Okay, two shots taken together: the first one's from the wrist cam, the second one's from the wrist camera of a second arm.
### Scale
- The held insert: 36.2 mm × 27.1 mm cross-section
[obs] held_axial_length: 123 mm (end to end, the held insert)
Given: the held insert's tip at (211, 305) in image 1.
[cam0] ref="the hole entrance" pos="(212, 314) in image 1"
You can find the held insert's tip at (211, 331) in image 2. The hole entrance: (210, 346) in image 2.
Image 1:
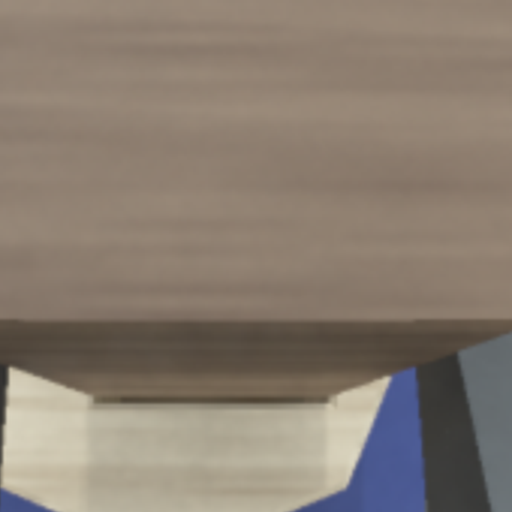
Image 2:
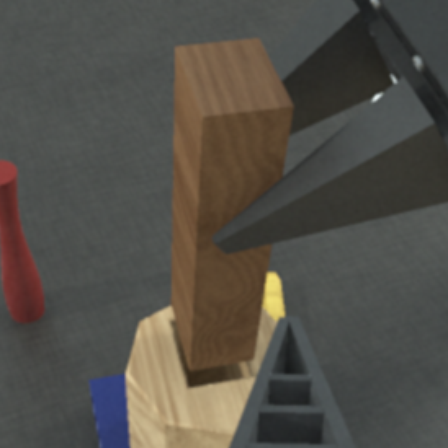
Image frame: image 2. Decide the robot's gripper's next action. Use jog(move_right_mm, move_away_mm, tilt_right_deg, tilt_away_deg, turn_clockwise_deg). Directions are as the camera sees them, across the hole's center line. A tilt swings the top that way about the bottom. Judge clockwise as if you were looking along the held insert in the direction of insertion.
jog(0.2, 0.2, 0, 0, 0)
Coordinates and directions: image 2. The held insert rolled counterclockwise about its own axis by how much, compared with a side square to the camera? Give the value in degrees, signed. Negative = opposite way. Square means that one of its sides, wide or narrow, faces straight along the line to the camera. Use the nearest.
18
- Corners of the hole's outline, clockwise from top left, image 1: (95, 226), (329, 226), (330, 403), (93, 403)
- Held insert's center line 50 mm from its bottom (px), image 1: (212, 258)
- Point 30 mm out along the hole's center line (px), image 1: (212, 291)
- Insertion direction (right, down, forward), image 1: [0.00, 0.16, 0.99]
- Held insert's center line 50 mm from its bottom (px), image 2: (218, 248)
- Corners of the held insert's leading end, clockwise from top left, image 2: (171, 304), (231, 295), (254, 360), (190, 371)
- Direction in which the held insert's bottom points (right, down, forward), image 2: [-0.03, 0.61, 0.79]
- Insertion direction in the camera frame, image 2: [-0.03, 0.61, 0.79]
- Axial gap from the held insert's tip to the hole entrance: 11 mm
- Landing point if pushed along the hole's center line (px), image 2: (210, 347)
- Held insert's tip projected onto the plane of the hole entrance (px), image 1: (211, 312)
